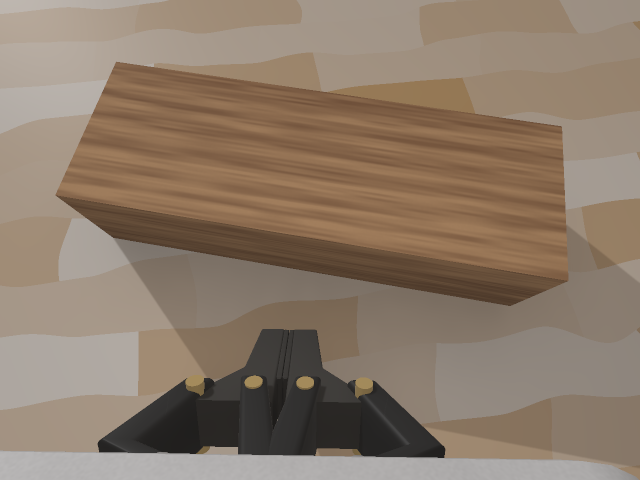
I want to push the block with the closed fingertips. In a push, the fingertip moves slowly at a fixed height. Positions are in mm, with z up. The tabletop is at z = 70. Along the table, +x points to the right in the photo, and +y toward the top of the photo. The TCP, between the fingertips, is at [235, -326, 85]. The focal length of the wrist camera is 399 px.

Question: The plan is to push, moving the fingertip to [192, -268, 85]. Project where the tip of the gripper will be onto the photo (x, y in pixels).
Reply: [181, 193]

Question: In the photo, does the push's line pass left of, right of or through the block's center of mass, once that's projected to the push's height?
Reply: Left of it

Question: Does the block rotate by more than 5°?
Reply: Yes.
